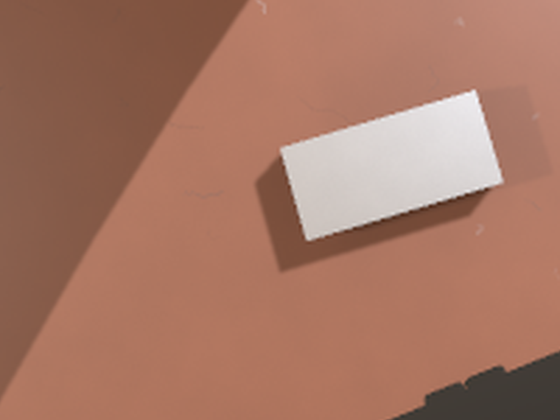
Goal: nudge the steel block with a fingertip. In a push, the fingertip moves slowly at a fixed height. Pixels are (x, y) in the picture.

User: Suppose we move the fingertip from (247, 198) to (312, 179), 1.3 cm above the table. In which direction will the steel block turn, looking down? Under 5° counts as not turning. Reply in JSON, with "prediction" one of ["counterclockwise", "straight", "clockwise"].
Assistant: {"prediction": "straight"}
